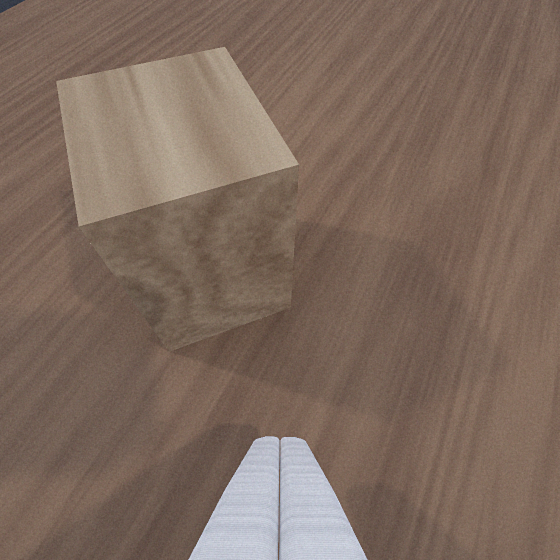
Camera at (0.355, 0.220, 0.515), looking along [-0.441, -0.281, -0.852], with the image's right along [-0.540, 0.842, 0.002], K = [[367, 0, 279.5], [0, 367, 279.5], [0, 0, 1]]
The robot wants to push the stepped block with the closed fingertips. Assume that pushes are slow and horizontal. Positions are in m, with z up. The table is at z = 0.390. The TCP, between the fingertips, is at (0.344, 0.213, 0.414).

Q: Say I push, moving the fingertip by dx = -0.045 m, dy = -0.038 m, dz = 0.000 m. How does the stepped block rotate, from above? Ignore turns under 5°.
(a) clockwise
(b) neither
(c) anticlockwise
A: c

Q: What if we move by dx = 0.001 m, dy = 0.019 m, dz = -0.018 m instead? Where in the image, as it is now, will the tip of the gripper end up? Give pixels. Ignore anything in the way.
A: (335, 498)

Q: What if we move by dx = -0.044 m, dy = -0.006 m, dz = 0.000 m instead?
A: (339, 303)
